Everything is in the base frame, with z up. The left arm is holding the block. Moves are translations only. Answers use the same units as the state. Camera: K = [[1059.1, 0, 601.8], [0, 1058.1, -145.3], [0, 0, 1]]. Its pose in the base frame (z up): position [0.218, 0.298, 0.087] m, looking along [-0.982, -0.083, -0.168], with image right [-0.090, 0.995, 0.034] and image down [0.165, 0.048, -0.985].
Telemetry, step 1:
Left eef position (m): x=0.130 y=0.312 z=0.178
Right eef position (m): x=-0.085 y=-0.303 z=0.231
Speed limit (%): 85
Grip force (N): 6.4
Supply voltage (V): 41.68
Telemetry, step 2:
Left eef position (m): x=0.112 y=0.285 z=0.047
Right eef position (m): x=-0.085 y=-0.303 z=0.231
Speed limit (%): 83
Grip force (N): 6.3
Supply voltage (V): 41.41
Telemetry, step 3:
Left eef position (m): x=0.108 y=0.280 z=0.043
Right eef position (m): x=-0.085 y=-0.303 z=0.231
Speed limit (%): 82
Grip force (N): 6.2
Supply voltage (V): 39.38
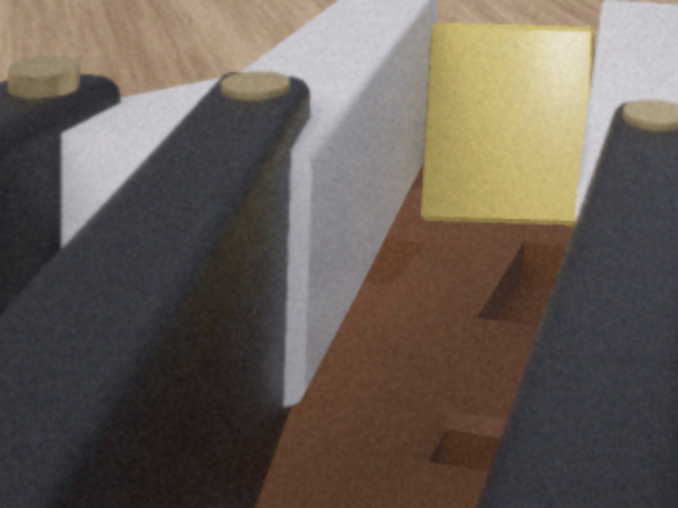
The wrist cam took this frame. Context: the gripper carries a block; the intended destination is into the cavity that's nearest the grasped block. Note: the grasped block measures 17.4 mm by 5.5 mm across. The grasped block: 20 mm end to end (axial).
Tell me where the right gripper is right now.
x=-0.085 y=-0.303 z=0.231
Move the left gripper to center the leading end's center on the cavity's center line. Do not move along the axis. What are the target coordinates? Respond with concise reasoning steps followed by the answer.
Now at x=0.108 y=0.280 z=0.043
Move by x=0.000 y=0.003 z=0.000
x: 0.108 + 0.000 = 0.108
y: 0.280 + 0.003 = 0.283
z: 0.043 + 0.000 = 0.043
=> x=0.108 y=0.283 z=0.043
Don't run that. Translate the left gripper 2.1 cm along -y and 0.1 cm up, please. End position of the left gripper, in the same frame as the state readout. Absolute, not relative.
x=0.108 y=0.259 z=0.044
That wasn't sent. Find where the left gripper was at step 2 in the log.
x=0.112 y=0.285 z=0.047
